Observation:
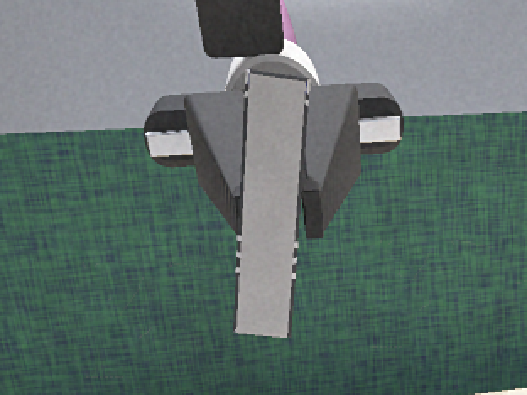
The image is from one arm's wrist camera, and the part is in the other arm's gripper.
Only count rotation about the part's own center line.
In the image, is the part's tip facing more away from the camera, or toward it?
Toward
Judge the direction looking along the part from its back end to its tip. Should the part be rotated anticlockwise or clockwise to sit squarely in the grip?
Clockwise
